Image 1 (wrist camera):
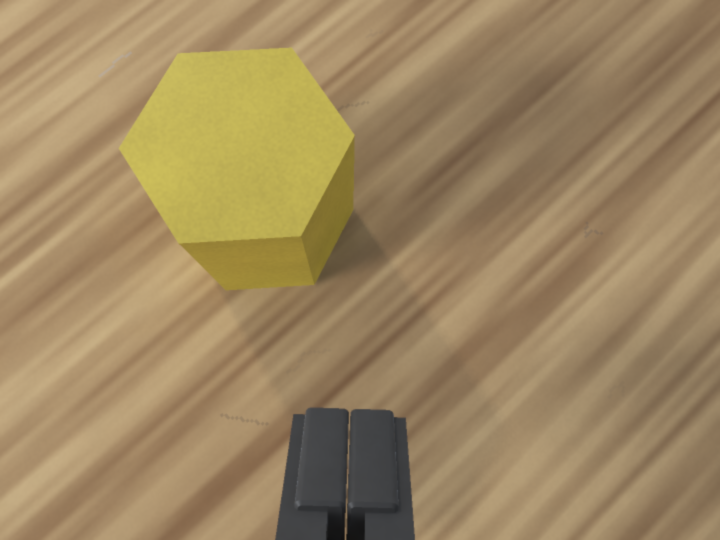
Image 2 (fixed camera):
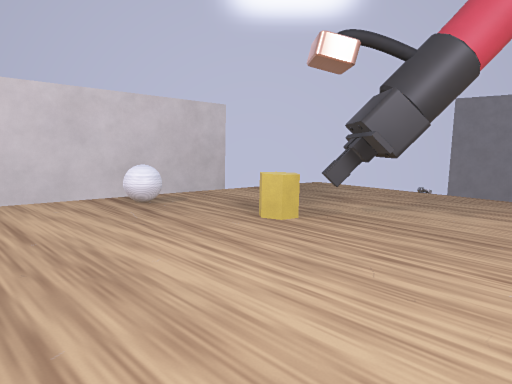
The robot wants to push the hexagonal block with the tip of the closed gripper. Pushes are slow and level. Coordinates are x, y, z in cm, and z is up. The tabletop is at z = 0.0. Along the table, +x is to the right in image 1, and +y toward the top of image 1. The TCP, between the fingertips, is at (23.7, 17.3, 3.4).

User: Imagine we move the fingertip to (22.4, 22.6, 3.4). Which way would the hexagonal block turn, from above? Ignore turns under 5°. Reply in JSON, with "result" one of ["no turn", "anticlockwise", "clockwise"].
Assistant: {"result": "anticlockwise"}

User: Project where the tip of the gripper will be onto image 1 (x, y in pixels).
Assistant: (281, 158)

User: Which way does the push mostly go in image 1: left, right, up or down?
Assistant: up

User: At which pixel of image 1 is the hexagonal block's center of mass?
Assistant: (254, 183)

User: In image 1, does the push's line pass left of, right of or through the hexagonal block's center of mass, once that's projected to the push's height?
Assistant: Right of it
